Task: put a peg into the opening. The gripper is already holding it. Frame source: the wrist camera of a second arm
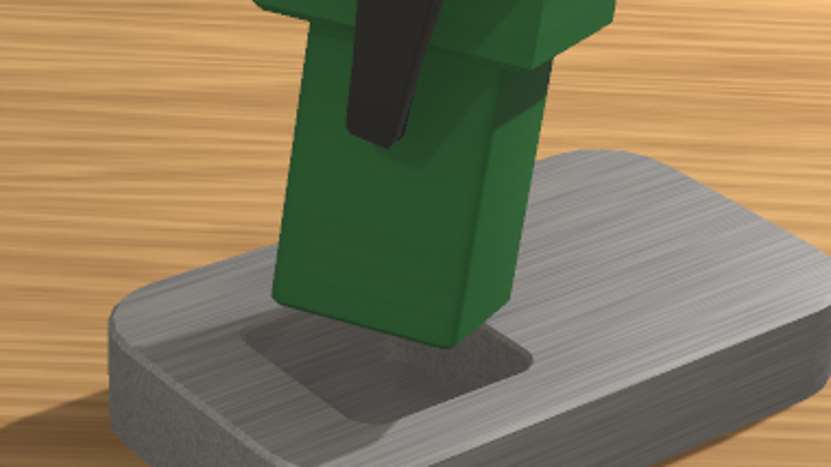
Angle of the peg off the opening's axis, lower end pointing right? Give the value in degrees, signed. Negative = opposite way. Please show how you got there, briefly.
Lower end at [392, 302]
30 mm back along its center line: [430, 67]
If it were straight, that would be at [404, 79]
The difference has a component of 25.6 px right
At about 8.44 px/mm, that's 25.6 / 8.44 = 3.0 mm
Its top leans asin(3.0 / 30) = 6° that way, so its lower end points left
Final answer: -6
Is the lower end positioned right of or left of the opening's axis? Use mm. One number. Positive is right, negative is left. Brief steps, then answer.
Lower end at [392, 302], opening at [386, 346]
Gap along the axis ≈ 6.7 mm
Pushed straight in, it lands at [389, 348]
Its miss has a component of 3.3 px right
Scale that way ≈ 7.96 px/mm
Offset = 3.3 / 7.96 = 0.4 mm
Final answer: 0.4
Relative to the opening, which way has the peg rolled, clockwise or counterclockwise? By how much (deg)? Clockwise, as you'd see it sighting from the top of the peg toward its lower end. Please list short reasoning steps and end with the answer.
Across its lower end, its midline runs from [307, 279] to [478, 325]
Matched to the opening, that would run from [336, 271] to [451, 335]
So it's rolled about 30° counterclockwise
Final answer: counterclockwise, 30°
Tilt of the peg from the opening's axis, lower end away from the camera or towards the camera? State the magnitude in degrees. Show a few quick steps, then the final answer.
If it were straight, the peg would be seen about 61° from end-on
It's seen about 71° from end-on
Its top leans 71 - 61 = 10° away from the camera, so its lower end points towards the camera
Final answer: towards, 10°
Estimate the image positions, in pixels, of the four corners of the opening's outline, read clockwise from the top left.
[233, 330], [404, 273], [541, 362], [367, 428]
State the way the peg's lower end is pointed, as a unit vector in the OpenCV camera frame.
[-0.17, 0.91, 0.38]
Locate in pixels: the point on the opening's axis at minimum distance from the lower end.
[389, 300]
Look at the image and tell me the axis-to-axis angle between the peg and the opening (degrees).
12°
